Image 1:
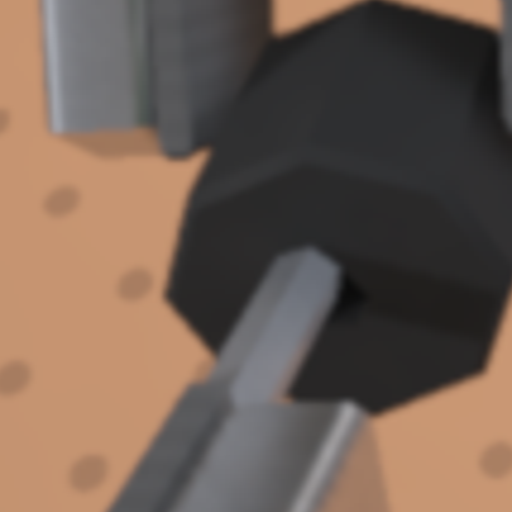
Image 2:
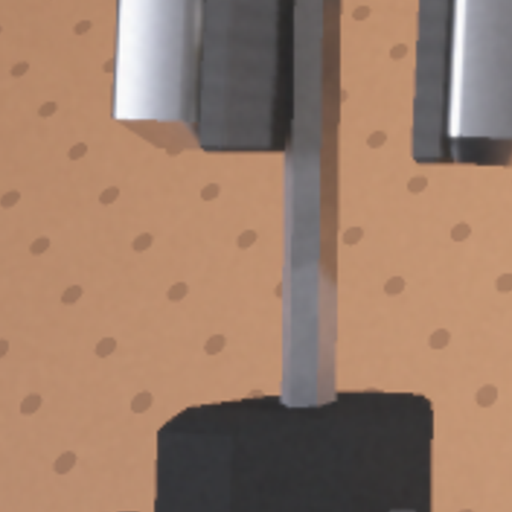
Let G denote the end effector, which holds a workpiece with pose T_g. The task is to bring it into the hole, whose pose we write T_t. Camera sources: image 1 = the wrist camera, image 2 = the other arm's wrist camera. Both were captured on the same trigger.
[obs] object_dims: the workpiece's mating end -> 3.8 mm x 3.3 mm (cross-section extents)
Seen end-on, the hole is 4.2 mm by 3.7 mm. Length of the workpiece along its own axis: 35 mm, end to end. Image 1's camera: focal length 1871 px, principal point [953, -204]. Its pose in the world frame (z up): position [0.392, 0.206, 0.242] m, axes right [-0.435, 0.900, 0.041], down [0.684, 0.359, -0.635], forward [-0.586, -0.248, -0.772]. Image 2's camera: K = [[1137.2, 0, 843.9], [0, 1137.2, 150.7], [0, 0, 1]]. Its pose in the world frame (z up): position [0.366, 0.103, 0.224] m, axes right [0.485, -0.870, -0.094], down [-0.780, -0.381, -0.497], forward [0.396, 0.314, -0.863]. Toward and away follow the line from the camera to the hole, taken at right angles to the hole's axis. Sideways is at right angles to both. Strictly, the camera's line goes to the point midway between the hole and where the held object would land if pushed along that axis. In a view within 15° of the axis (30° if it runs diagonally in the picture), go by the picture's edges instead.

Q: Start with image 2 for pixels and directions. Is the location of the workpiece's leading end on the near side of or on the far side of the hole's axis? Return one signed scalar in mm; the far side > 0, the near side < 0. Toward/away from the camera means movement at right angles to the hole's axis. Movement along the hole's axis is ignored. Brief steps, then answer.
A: Image 2: tip at [308, 404], hole at [311, 405]
Image 1: tip at [308, 274], hole at [332, 299]
Let g be the gap along the axis, d the offset away from image 2's camera, and s the offset to the right in image 2
s ≈ -0.2 mm
In image 2 it looks 0.1 mm out along the axis: 0.99 g + 0.11 d = 0.1
In image 1 it looks -1.7 mm across the axis (right is positive): 0.8 d - 0.61 s = -1.7
Solving: g = 0.4 mm, d = -2.3 mm
So: -2.3

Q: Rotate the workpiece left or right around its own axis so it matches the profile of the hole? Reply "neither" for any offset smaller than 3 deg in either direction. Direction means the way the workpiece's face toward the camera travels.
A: left

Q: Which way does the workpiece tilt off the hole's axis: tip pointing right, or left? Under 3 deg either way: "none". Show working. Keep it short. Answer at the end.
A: Tip at [308, 404]
20 mm back along its center line: [312, 138]
If it were straight, that would be at [315, 140]
The difference has a component of 3.2 px left
At about 14.53 px/mm, that's 3.2 / 14.53 = 0.2 mm
Its tail end leans asin(0.2 / 20) = 1° that way, so its tip points right
So: none

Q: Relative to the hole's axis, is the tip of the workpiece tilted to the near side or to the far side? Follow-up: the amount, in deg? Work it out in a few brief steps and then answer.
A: If it were straight, the workpiece would be seen about 83° from end-on
It's seen about 77° from end-on
Its tail end leans 83 - 77 = 6° to the near side, so its tip points to the far side
So: far side, 6 deg

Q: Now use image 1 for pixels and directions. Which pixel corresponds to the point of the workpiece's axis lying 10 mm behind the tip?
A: [243, 390]

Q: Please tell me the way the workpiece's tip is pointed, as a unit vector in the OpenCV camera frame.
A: [0.00, -0.34, 0.94]

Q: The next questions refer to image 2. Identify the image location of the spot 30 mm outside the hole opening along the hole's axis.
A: [320, 21]

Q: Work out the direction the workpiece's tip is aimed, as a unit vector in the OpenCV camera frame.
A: [-0.02, 1.00, 0.02]

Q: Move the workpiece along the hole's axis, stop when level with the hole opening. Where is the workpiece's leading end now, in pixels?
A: [308, 408]

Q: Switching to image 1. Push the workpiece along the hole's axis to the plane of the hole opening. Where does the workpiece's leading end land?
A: [309, 270]
